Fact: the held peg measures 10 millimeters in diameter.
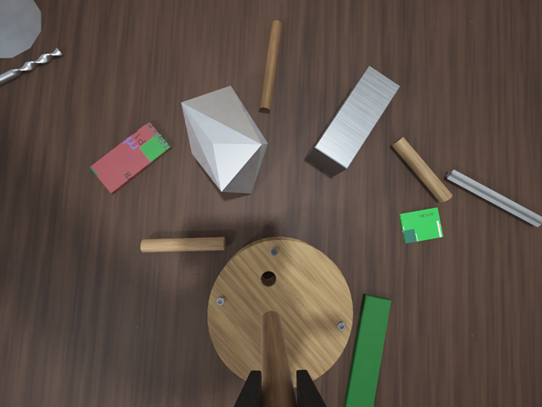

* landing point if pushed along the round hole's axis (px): (268, 296)
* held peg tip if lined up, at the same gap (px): (270, 298)
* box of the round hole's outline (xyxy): [260, 271, 276, 286]

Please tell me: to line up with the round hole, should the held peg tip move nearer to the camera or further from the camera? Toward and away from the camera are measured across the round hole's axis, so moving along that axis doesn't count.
nearer
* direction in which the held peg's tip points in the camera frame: [-0.04, 0.05, 1.00]
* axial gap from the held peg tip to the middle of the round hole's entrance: 34.8 mm
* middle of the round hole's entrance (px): (268, 279)
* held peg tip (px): (270, 320)
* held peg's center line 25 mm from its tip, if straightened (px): (273, 350)
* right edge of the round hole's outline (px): (276, 278)
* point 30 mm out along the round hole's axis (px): (270, 295)
